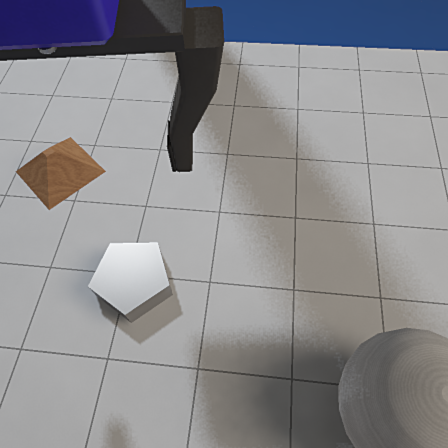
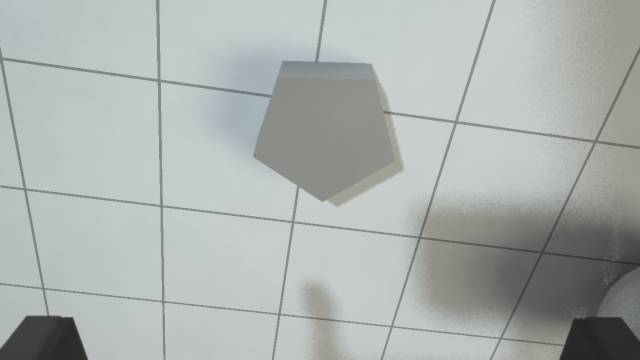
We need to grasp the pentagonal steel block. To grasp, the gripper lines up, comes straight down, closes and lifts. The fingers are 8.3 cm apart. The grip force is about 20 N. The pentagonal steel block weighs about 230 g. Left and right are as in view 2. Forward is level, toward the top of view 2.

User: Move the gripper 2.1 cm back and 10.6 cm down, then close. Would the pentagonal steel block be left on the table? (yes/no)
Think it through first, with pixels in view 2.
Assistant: Open fingertips: [211, 159] and [432, 159]
Their height above the table: 0.9 cm
Way in: clear.
The fingers overlap it by 0.8 cm from their tips.
Width at the pads: 5.0 cm
Once gripped, the pads press on it head-on.
Weight: about 230 g
Center of mass: [324, 127], 1.2 cm horizontally from the middle of where it's gripped
The pads can hold that.
Answer: no

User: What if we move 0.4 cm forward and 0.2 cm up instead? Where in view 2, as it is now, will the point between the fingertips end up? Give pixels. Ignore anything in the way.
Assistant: [322, 336]

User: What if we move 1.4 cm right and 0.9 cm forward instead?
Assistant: [407, 306]

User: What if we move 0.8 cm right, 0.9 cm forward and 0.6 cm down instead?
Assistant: [368, 282]

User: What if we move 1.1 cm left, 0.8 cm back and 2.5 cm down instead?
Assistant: [275, 278]

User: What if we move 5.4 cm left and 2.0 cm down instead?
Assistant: [62, 268]
